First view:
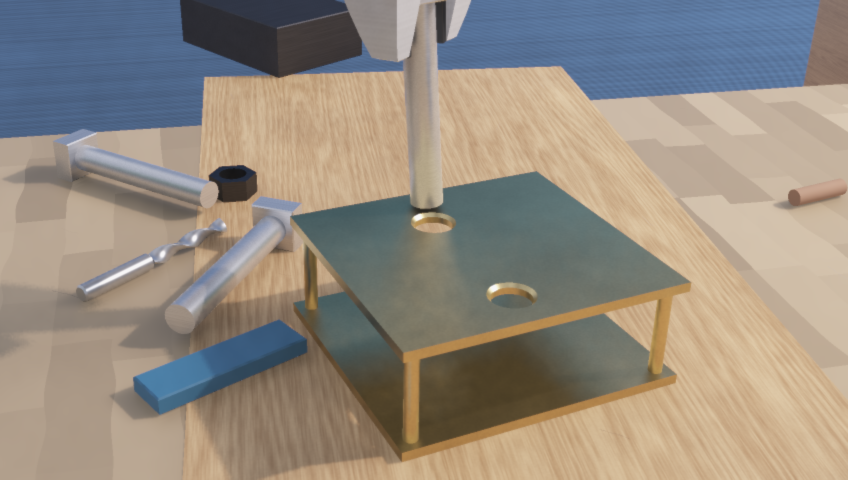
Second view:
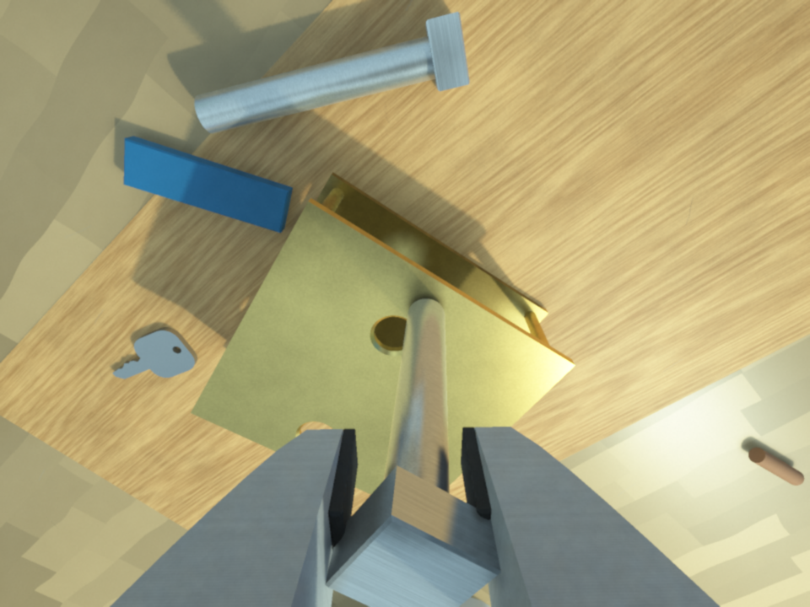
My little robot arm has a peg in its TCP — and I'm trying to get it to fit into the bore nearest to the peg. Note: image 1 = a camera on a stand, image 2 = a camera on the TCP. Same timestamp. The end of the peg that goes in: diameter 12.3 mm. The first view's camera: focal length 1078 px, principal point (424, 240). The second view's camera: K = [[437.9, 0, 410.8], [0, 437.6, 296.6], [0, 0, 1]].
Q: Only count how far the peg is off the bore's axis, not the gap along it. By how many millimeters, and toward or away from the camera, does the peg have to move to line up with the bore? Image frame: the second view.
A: 9.9 mm away from the camera.

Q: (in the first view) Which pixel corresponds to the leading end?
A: (426, 201)

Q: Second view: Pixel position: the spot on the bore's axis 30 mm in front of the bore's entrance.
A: (388, 393)

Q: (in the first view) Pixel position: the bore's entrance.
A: (433, 222)

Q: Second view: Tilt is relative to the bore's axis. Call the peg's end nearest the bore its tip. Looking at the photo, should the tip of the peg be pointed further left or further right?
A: It should be pointed further left.

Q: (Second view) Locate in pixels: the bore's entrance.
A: (394, 336)

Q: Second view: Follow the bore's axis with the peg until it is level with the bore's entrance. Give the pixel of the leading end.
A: (426, 312)

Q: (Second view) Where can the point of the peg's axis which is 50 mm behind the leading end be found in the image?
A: (420, 414)

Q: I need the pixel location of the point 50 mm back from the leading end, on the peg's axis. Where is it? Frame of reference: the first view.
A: (420, 74)

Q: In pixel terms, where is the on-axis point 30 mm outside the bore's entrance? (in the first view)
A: (435, 146)

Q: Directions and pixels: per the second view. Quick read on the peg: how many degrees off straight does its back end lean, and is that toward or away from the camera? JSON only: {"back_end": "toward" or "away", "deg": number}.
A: {"back_end": "toward", "deg": 3}

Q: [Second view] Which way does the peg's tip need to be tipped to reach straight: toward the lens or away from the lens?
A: Toward the lens, by 3°.

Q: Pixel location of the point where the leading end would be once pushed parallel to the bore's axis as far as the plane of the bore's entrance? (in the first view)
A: (426, 205)

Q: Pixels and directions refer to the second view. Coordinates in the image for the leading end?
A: (426, 315)

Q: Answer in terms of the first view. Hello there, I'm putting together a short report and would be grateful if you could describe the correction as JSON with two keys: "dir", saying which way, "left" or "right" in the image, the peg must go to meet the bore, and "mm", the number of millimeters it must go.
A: {"dir": "right", "mm": 2.7}

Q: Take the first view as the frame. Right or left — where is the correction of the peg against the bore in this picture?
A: Right
